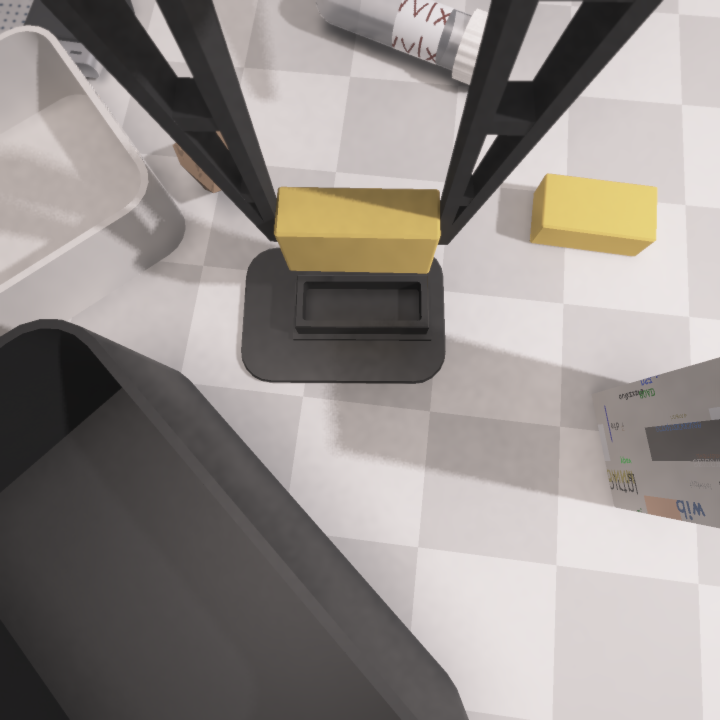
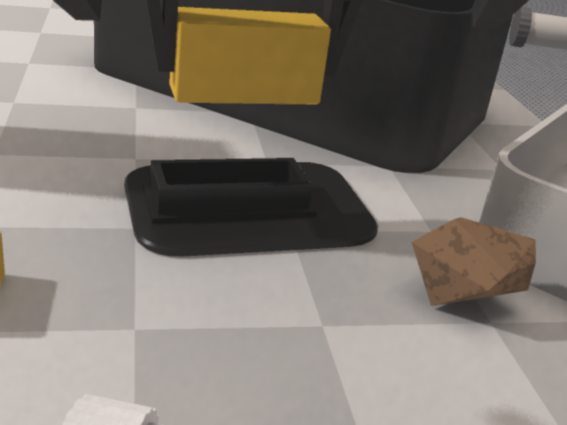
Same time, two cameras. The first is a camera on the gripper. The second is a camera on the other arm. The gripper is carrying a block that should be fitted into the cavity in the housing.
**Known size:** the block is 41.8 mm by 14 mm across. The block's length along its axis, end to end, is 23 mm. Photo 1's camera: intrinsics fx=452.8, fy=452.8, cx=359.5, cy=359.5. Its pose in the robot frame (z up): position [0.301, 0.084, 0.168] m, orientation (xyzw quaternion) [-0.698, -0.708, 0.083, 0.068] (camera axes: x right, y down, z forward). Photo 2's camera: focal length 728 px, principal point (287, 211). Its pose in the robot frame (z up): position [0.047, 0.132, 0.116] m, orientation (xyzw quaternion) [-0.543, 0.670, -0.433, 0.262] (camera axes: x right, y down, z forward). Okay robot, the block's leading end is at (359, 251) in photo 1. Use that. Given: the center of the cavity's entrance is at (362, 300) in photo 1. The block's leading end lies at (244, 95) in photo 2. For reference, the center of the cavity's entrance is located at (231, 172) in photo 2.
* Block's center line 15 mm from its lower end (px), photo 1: (358, 226)
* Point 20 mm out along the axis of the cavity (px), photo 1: (361, 279)
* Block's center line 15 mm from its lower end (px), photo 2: (249, 44)
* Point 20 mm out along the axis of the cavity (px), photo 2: (236, 112)
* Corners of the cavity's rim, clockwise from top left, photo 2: (159, 162), (289, 160), (302, 181), (166, 185)
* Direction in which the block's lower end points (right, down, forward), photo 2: [-0.12, 0.87, 0.49]
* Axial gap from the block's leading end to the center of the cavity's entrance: 27.8 mm
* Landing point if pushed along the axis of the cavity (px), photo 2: (236, 180)
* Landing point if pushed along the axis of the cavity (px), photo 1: (361, 285)

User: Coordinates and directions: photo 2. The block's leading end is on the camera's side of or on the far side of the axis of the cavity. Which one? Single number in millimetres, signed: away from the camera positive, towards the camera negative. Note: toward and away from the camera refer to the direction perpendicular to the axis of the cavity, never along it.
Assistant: -5.5

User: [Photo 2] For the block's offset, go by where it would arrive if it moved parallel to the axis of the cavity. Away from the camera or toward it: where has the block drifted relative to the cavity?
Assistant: Toward it

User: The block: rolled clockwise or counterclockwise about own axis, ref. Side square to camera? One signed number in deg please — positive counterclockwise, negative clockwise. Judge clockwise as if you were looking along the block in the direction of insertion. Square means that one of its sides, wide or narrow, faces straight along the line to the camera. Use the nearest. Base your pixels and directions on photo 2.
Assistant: +14

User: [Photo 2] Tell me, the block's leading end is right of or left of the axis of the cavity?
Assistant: Right

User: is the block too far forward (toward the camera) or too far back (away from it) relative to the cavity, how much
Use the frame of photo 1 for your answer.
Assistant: too far back, 5.8 mm

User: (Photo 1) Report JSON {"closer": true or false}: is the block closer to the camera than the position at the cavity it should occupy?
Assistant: {"closer": false}

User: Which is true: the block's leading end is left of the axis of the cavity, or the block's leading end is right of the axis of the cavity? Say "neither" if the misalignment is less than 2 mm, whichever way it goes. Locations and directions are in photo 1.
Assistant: neither
